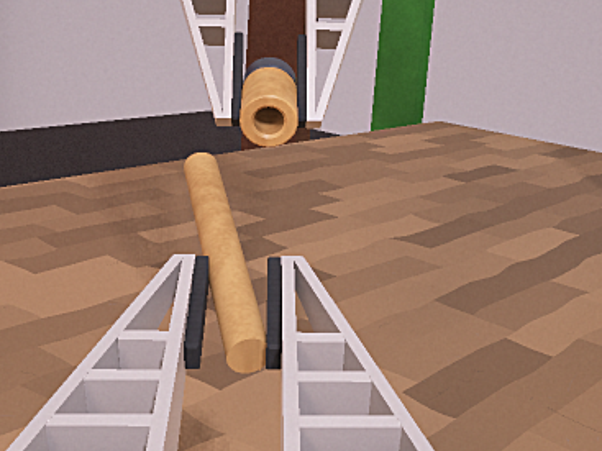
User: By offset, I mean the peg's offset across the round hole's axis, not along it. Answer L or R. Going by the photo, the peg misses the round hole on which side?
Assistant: L

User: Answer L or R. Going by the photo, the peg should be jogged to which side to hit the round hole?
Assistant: R

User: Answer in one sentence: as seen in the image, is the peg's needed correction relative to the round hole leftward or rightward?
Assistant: Its needed correction is rightward.

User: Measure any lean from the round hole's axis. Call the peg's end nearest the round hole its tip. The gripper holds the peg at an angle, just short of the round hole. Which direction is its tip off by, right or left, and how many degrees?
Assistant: Left, 11 degrees

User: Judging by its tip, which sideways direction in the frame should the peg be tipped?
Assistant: Right

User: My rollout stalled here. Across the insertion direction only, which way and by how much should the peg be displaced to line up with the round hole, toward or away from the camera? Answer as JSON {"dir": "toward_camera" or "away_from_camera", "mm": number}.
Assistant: {"dir": "away_from_camera", "mm": 3.4}

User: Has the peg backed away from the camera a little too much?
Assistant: No

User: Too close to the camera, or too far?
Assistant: Too close.
